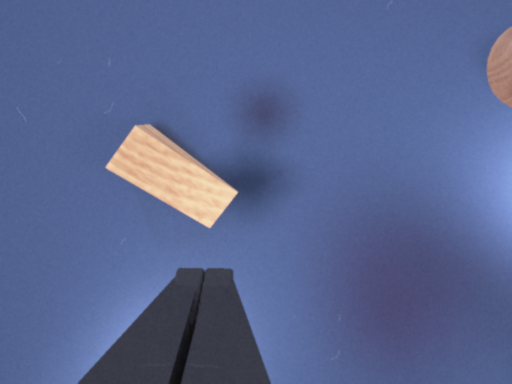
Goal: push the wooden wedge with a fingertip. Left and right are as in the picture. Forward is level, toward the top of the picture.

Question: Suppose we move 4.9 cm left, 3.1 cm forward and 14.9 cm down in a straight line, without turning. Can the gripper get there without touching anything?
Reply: No
